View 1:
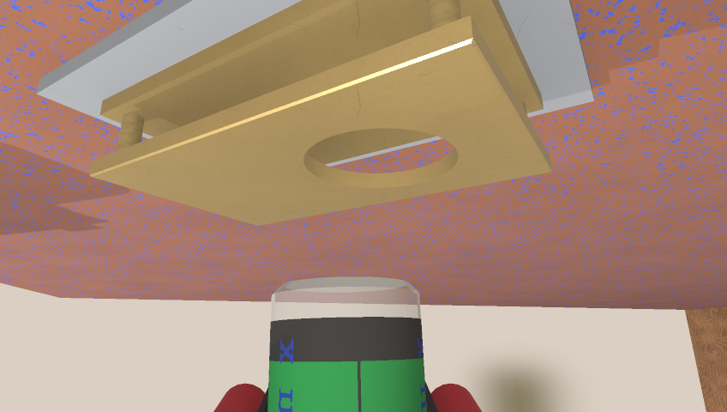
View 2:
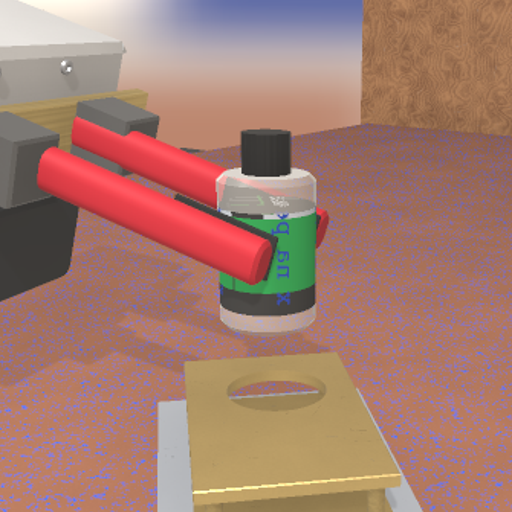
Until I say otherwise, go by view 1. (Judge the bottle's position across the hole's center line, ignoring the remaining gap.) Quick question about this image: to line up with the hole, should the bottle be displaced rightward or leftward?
It should be displaced rightward.

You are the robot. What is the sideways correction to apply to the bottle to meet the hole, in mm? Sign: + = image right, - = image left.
+7.6 mm

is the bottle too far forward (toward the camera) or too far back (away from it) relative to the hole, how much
too far back, 0.9 mm

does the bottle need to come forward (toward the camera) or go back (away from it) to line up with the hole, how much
forward, 0.9 mm

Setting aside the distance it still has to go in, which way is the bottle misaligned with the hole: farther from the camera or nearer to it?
Farther
